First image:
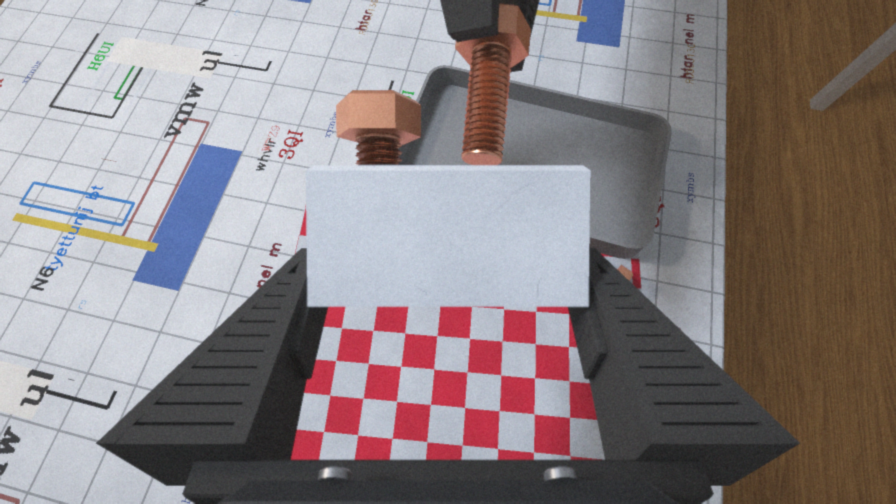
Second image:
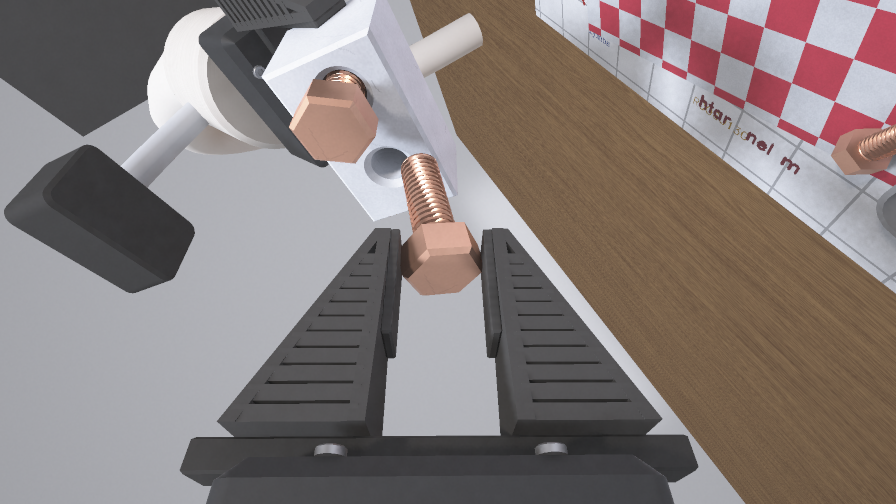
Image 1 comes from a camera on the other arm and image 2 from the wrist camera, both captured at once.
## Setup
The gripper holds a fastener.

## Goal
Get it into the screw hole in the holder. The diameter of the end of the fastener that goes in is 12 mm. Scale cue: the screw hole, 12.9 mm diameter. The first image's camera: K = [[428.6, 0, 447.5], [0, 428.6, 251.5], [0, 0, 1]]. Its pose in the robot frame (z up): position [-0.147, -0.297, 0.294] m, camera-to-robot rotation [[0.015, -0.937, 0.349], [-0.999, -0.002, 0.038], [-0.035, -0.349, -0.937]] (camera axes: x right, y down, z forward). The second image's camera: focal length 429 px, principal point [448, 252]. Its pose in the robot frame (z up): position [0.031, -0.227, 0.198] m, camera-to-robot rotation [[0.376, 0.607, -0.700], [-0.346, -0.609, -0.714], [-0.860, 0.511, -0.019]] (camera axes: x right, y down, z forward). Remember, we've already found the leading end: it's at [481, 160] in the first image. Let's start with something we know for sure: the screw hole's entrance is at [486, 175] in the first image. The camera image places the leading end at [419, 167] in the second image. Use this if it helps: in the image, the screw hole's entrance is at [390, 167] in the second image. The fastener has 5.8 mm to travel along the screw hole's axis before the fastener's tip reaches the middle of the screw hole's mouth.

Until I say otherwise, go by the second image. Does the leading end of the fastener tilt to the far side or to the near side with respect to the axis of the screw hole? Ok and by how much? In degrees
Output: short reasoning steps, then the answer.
Leading end at [419, 167]
30 mm back along its center line: [436, 239]
If it were straight, that would be at [415, 239]
The difference has a component of 0.2 px to the far side
At about 2.55 px/mm, that's 0.2 / 2.55 = 0.1 mm
Its tail end leans asin(0.1 / 30) = 0° that way
Answer: 0 deg
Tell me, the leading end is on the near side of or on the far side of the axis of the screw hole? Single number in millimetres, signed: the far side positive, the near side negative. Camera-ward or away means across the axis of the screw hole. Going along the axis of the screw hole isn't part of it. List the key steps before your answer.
The second image: leading end at [419, 167], screw hole at [390, 167]
The first image: leading end at [481, 160], screw hole at [486, 175]
Let g be the gap along the axis, d the offset away from the second image's camera, and s the offset to the right in the second image
s ≈ 9.1 mm
In the second image it looks -1.4 mm out along the axis: 0.63 g + 0.78 d - 0.04 s = -1.4
In the first image it looks 4.3 mm out along the axis: 0.99 g + 0.06 d - 0.12 s = 4.3
Solving: g = 5.8 mm, d = -6.0 mm
Answer: -6.0
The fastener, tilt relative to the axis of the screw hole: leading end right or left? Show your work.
Leading end at [419, 167]
30 mm back along its center line: [436, 239]
If it were straight, that would be at [415, 239]
The difference has a component of 21.6 px right
At about 3.77 px/mm, that's 21.6 / 3.77 = 5.7 mm
Its tail end leans asin(5.7 / 30) = 11° that way, so its leading end points left
Answer: left
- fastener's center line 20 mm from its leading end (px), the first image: [488, 93]
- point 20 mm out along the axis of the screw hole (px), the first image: [487, 96]
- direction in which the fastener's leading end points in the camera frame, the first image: [-0.10, 0.99, -0.12]
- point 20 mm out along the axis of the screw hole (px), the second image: [384, 210]
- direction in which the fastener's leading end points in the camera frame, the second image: [-0.20, -0.76, 0.62]
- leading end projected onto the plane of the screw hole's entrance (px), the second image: [419, 156]
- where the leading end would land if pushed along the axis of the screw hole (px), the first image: [481, 181]
